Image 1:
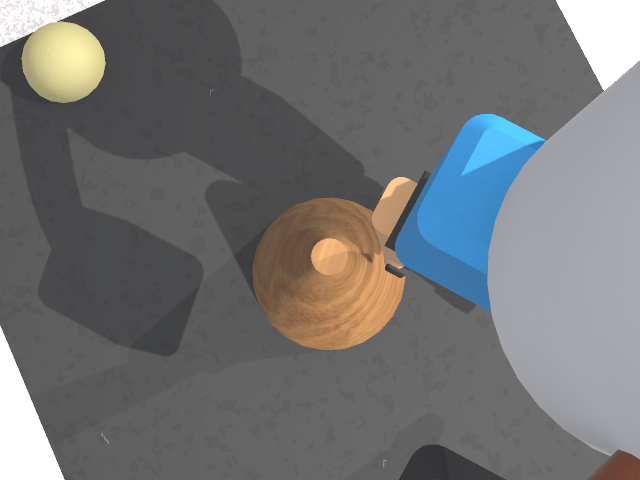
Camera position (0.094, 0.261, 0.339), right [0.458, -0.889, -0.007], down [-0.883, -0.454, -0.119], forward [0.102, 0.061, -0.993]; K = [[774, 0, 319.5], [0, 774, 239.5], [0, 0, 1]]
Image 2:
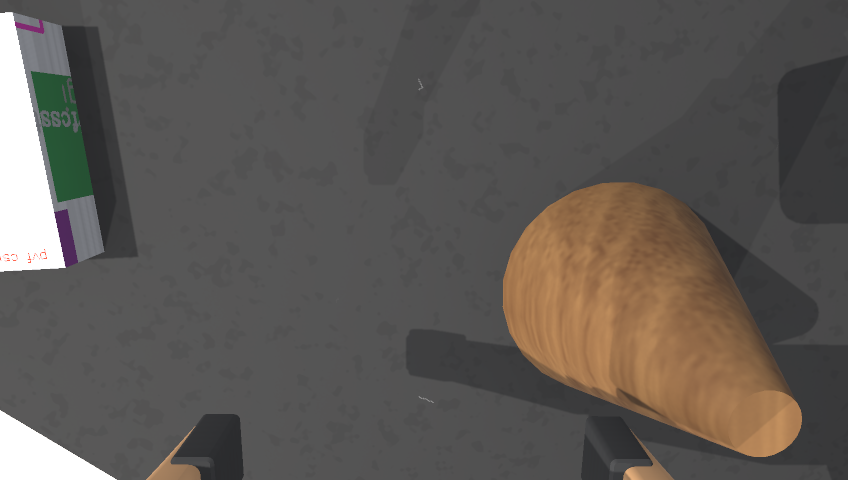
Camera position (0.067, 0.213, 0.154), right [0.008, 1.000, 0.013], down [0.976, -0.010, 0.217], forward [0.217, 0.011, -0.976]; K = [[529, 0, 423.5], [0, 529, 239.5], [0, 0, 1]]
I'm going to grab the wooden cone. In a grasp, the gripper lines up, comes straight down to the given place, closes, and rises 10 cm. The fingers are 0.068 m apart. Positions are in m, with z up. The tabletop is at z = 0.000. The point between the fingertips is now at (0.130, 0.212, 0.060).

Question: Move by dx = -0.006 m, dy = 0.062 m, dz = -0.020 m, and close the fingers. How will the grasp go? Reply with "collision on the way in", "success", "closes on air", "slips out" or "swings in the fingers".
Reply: success
